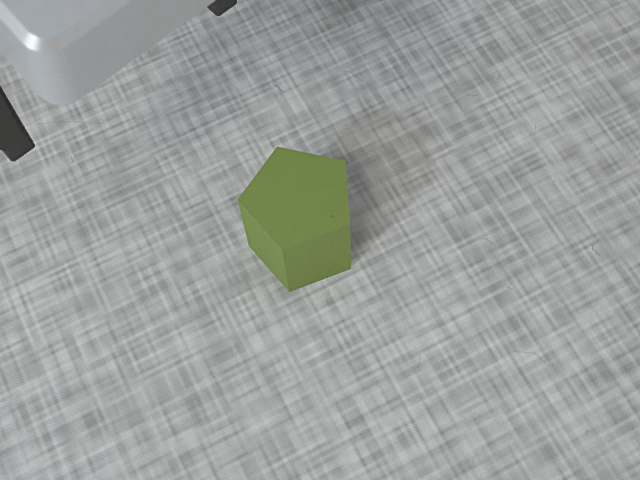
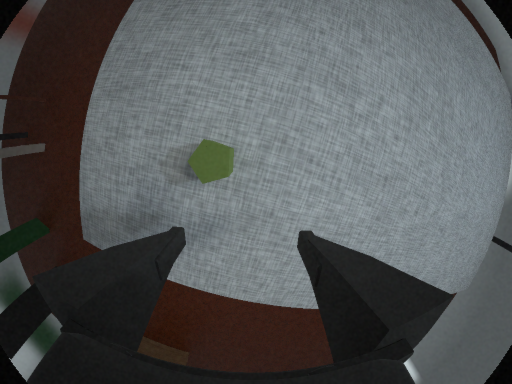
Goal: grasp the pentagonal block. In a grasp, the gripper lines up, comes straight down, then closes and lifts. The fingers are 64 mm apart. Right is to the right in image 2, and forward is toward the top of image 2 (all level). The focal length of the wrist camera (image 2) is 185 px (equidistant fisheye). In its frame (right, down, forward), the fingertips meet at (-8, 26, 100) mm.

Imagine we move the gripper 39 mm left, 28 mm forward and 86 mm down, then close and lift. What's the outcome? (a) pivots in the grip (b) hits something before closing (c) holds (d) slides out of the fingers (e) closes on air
c

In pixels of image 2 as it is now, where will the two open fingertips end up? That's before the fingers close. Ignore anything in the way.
(176, 170) and (238, 171)
